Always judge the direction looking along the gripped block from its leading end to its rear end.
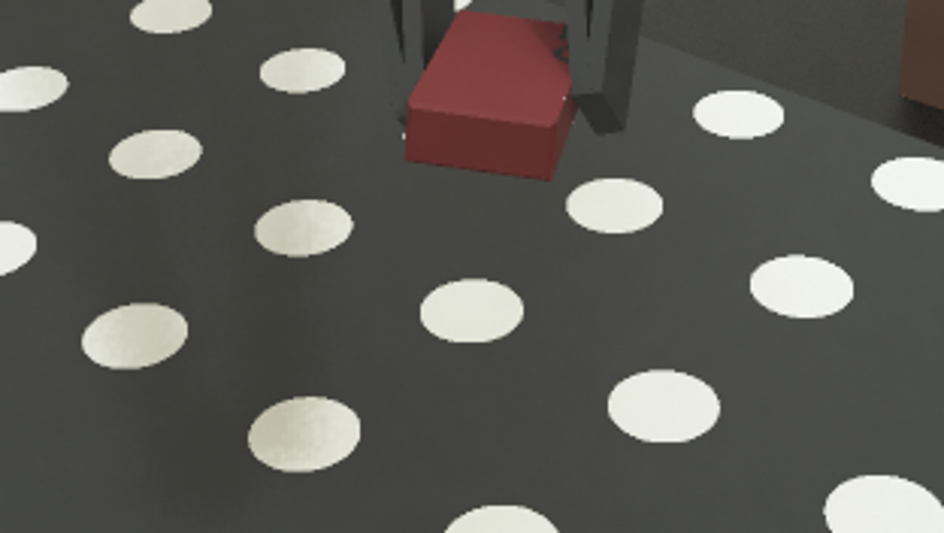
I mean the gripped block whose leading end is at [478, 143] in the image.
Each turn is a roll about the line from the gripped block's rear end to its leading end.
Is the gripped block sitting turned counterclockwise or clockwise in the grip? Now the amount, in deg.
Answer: 16° clockwise
